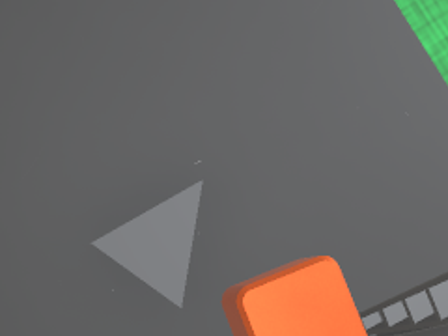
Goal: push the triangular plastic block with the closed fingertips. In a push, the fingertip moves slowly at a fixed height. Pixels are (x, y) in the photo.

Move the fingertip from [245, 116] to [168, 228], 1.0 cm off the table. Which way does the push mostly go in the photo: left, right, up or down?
down

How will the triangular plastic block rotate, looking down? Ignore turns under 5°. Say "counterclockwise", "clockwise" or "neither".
neither
